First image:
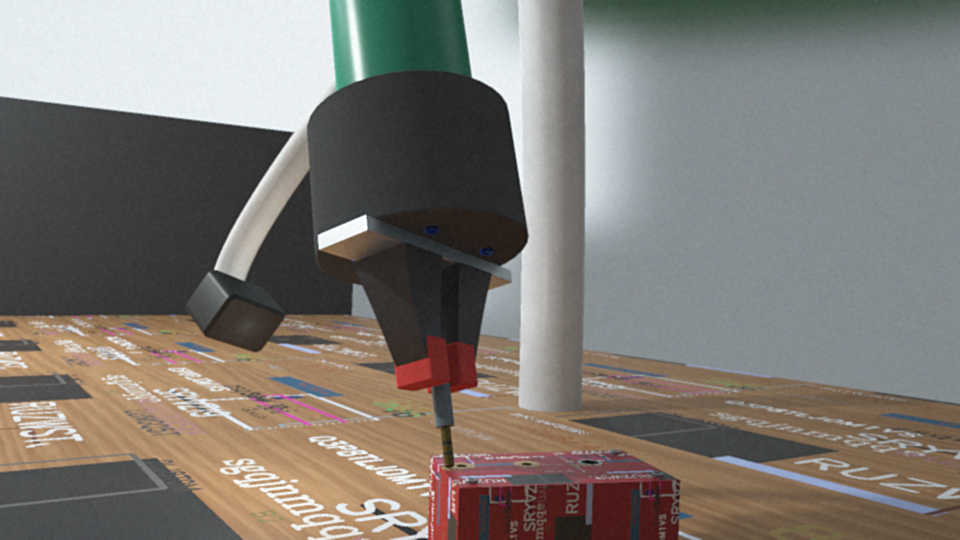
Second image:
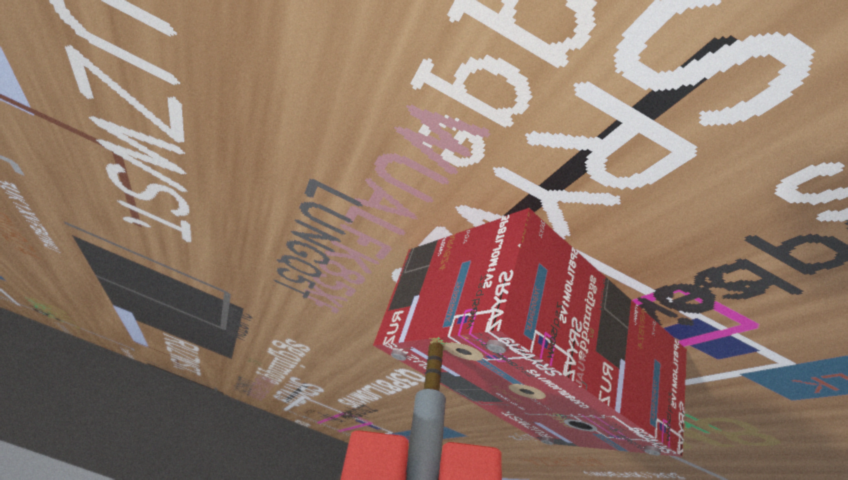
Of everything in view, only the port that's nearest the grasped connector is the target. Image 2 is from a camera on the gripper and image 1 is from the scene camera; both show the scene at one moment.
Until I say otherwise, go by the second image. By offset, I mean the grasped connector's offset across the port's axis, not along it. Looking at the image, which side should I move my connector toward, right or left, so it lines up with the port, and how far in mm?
Right, 7 mm
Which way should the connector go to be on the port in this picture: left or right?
right
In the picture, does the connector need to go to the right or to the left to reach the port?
It needs to go to the right.
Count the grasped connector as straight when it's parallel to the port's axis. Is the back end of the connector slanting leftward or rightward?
It slants rightward.
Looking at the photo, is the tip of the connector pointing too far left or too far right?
It's pointing too far left.
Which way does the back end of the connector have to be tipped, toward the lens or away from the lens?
Away from the lens
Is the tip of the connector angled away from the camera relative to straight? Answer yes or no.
yes
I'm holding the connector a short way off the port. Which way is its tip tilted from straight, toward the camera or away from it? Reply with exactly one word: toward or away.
away
